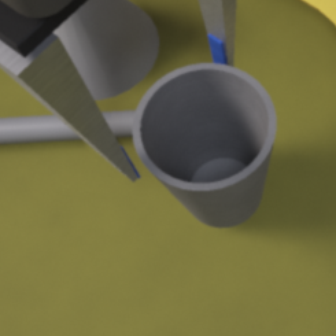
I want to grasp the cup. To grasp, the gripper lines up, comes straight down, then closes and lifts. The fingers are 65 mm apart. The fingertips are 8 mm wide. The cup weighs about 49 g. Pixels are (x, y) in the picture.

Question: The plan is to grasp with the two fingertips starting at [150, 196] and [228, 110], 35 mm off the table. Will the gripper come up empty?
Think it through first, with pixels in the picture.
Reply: Way in: clear.
The fingers overlap it by 48 mm from their tips.
Width at the pads: 57 mm
Once gripped, the pads press on it about 20° from head-on.
Weight: about 49 g
Center of mass: [215, 163], 17 mm horizontally from the middle of where it's gripped
The pads can hold that.
Answer: No.
